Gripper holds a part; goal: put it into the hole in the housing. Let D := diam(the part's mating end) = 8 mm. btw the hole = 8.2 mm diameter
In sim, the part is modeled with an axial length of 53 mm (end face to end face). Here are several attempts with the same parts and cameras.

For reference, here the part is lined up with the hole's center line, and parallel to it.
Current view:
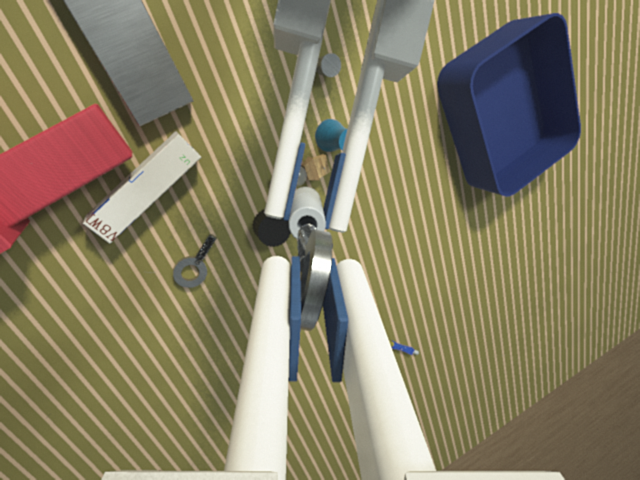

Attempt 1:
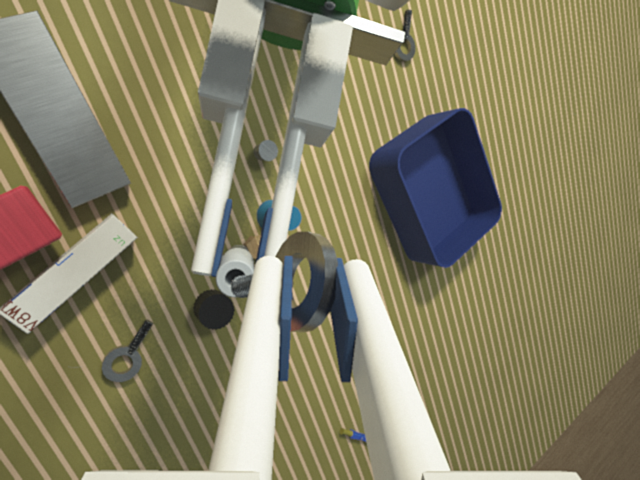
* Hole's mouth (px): [235, 279]
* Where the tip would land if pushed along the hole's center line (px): [240, 280]

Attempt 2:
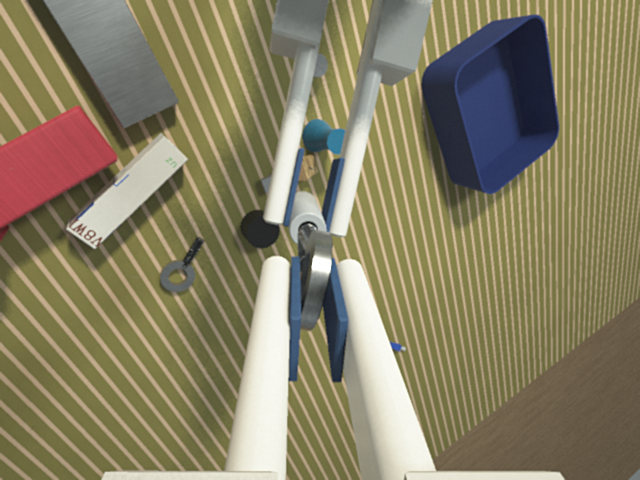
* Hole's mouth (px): [308, 230]
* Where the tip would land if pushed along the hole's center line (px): [306, 226]

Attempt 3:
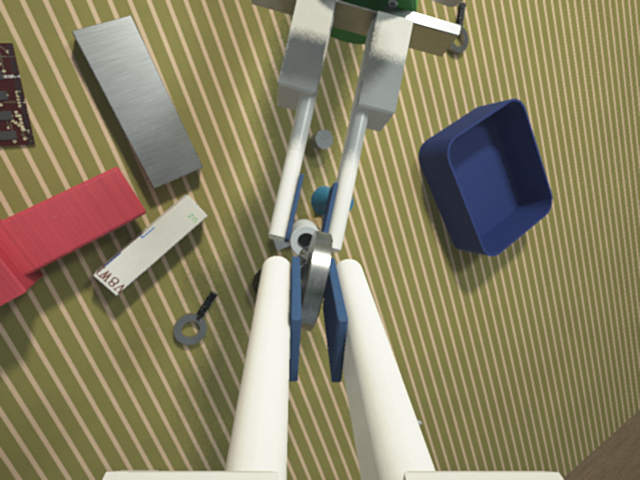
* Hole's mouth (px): [306, 241]
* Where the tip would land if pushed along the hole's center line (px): [306, 244]

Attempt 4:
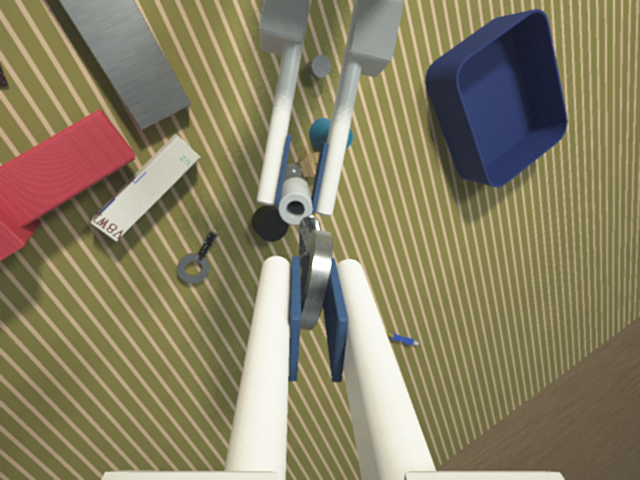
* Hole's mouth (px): [295, 209]
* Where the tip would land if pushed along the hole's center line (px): [307, 205]

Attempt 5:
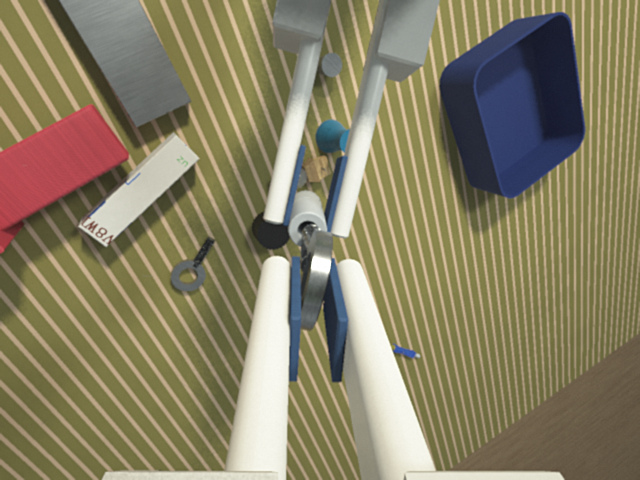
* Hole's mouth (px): [307, 230]
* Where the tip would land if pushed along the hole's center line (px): [311, 230]

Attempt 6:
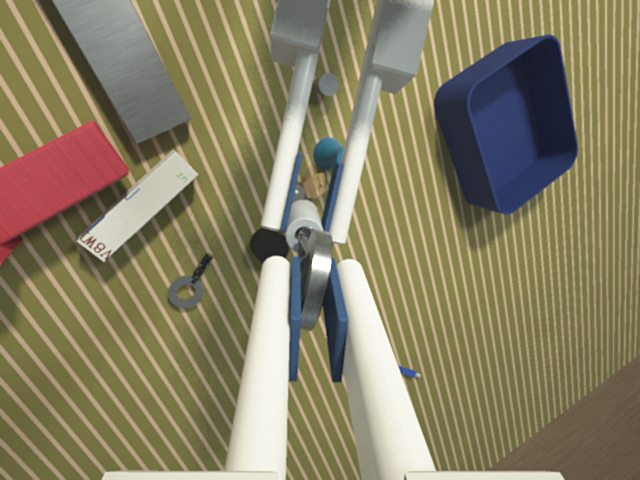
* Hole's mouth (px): [304, 236]
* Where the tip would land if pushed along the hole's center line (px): [307, 233]

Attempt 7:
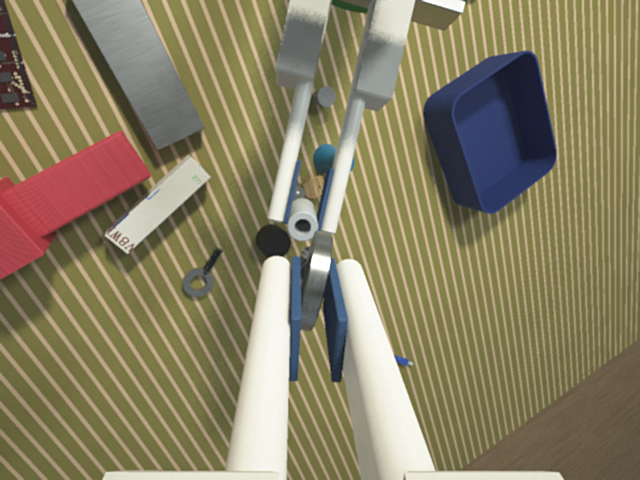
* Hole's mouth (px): [302, 226]
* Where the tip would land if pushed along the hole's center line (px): [307, 226]
